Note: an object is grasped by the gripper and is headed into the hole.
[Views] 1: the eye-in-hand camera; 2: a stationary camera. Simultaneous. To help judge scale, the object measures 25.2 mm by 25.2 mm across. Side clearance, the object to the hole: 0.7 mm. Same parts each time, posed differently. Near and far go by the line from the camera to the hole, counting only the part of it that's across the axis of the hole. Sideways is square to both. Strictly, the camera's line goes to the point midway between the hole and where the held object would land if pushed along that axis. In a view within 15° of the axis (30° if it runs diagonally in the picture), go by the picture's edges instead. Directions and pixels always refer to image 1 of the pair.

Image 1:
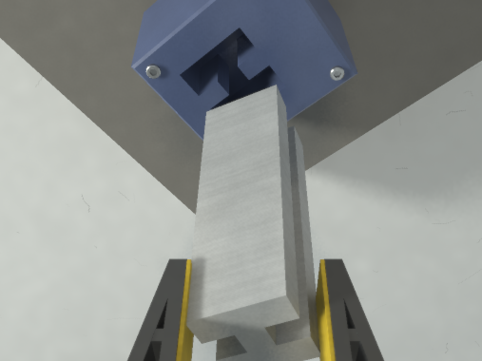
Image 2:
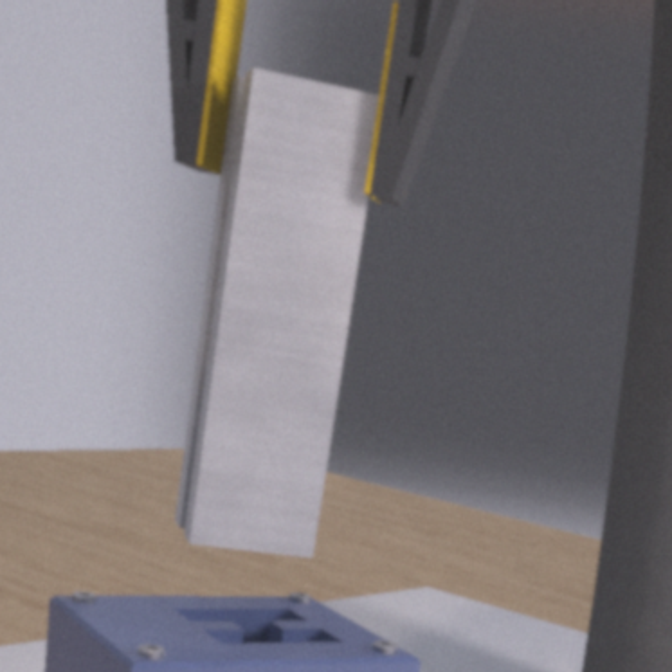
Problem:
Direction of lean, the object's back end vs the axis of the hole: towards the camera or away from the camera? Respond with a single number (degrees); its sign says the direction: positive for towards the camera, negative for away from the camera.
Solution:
-1

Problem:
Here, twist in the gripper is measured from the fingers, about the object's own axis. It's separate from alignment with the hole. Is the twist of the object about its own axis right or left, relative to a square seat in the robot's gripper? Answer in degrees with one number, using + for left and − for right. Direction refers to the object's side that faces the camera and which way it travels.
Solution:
23

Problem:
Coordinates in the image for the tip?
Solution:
(255,129)

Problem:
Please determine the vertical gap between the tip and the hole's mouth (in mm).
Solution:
15.5

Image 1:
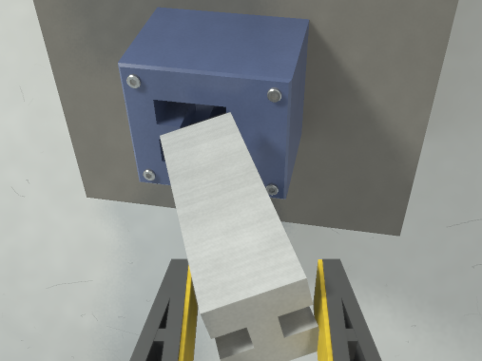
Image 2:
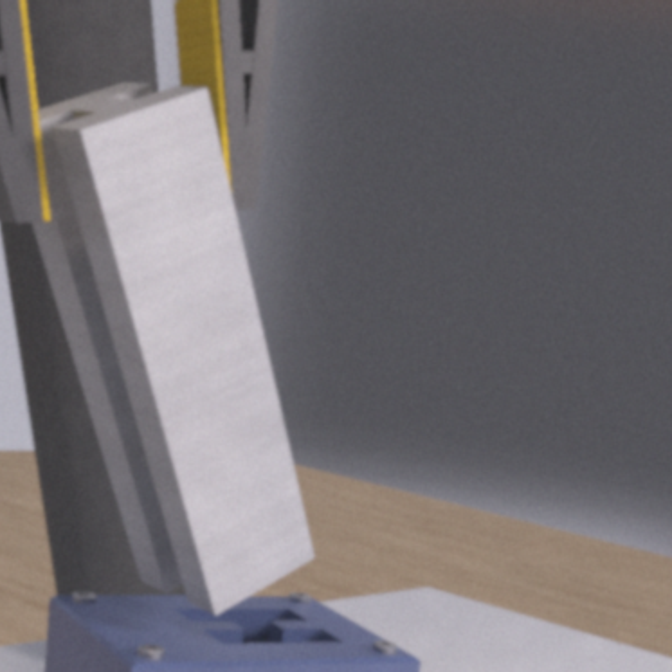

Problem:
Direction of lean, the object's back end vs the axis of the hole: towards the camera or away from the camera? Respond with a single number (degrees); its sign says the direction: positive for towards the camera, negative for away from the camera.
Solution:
17

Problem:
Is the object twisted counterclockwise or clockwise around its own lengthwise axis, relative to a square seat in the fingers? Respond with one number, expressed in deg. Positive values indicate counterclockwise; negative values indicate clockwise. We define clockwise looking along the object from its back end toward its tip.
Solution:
14

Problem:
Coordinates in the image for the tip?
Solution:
(205,155)

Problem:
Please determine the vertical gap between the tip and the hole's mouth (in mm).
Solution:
11.8

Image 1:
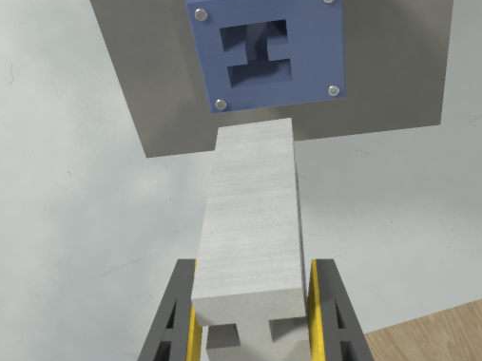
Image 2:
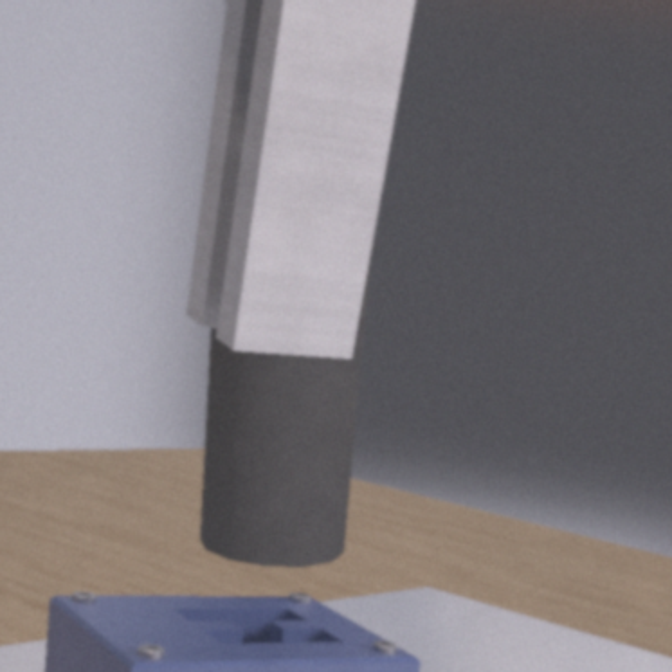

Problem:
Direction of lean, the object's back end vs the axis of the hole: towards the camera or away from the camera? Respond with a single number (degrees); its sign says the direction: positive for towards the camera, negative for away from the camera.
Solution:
10

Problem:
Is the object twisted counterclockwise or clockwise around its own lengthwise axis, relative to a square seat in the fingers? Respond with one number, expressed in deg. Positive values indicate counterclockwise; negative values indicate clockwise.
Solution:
9

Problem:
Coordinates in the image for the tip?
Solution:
(260,155)

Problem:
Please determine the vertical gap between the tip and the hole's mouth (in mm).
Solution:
57.8

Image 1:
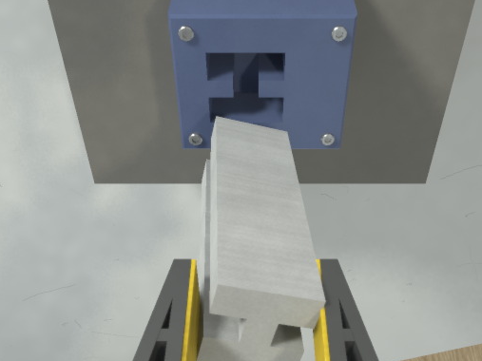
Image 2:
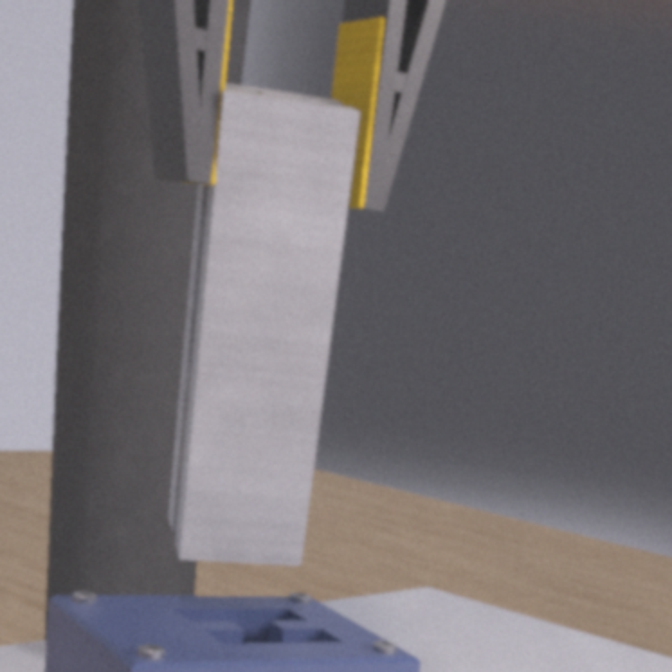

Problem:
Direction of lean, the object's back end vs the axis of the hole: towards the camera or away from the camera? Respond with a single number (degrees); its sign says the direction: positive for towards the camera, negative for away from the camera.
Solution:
9

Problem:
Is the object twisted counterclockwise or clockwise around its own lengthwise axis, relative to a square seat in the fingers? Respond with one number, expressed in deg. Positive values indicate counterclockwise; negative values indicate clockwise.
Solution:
-14

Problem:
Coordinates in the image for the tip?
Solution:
(243,156)

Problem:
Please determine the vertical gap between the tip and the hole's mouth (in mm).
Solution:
13.6

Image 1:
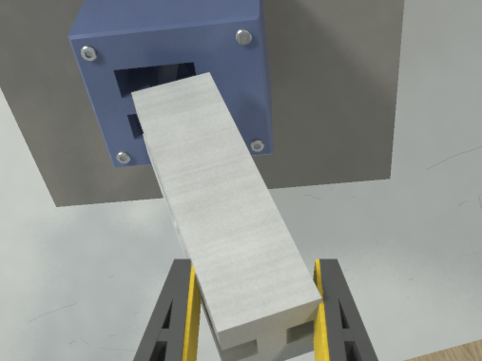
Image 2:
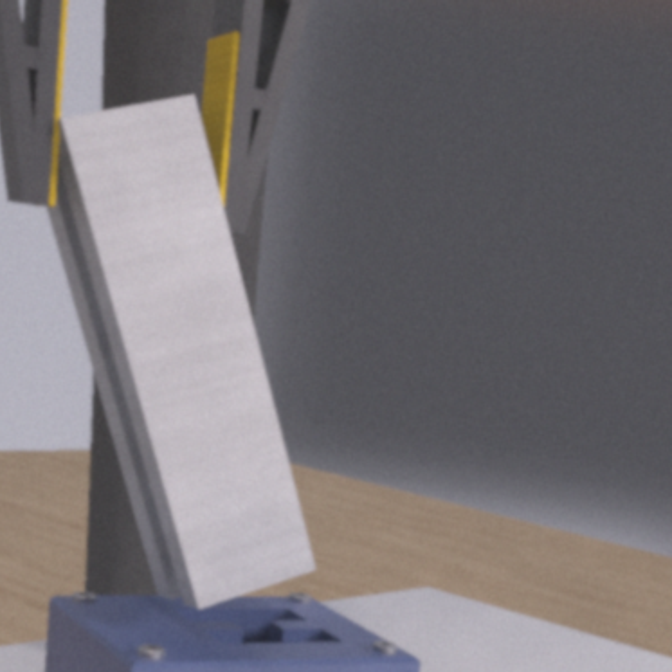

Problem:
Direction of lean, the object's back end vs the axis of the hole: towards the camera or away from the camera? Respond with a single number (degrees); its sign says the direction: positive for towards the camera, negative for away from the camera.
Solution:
-2

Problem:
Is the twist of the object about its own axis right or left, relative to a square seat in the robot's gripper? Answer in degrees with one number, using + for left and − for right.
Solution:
3

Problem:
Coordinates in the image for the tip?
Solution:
(177,114)

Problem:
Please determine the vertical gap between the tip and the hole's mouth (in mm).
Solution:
9.1
